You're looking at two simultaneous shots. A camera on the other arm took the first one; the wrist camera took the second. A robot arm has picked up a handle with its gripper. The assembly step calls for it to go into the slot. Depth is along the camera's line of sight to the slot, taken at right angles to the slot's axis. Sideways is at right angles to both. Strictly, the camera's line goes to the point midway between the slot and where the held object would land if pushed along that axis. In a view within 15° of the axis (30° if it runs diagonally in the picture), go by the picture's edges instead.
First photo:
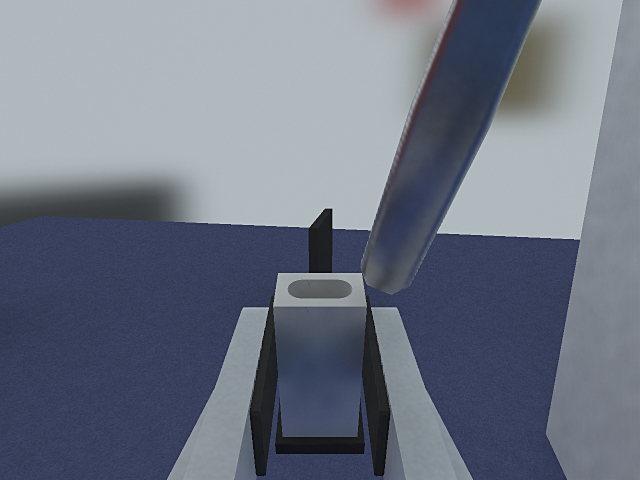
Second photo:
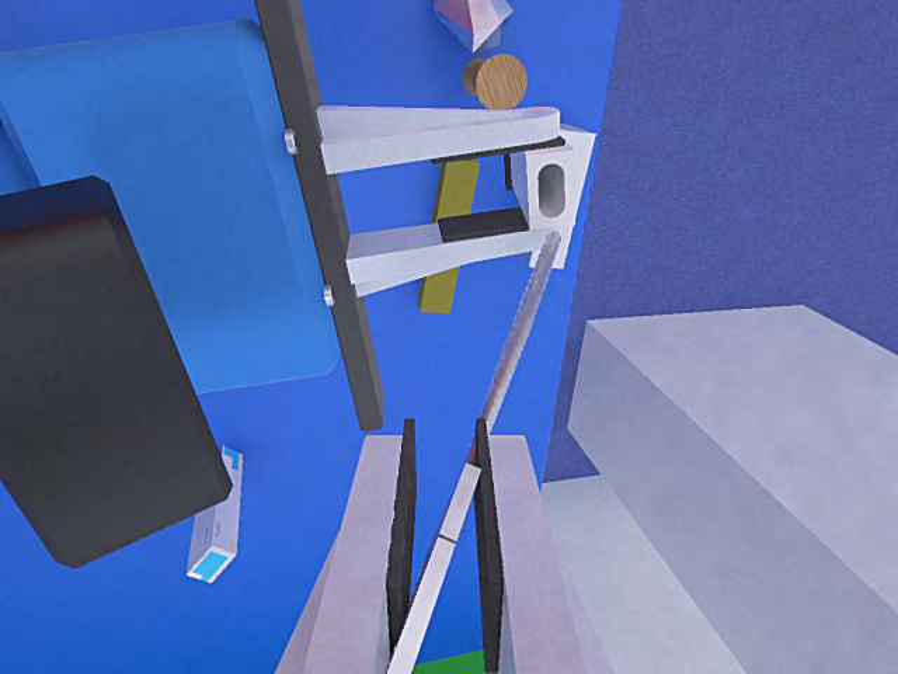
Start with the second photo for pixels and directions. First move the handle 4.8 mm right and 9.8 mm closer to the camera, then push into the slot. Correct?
No. Swing the handle's tail end 21° right, pivoting on its leading end. Roll it 22° counterclockwise, as seen from its tail end. Then make that move, and push it straight in.
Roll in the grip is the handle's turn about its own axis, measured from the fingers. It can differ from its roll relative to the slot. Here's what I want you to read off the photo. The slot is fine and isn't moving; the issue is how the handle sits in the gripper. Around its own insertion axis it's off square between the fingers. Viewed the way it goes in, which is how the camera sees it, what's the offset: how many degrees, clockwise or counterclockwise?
14 degrees clockwise
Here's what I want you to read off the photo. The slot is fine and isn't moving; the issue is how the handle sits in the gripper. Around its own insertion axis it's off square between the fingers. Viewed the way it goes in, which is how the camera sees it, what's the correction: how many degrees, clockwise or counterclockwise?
14 degrees counterclockwise
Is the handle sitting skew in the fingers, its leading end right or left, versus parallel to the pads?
Right
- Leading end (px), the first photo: [380, 285]
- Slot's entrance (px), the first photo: [320, 288]
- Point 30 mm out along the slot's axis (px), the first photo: [320, 123]
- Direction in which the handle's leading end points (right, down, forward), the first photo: [-0.11, 0.64, 0.76]
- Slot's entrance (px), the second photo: [551, 191]
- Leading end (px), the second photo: [552, 241]
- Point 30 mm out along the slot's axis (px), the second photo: [581, 242]
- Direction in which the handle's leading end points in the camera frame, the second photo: [0.31, -0.60, 0.74]
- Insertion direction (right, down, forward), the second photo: [-0.02, -0.50, 0.87]
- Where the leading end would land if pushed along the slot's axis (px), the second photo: [551, 240]
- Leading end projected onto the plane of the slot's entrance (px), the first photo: [380, 290]
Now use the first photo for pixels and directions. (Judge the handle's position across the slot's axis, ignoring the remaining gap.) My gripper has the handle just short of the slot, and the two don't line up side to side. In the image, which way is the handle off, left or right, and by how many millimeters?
Right, 10.9 mm
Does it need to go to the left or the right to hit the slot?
left
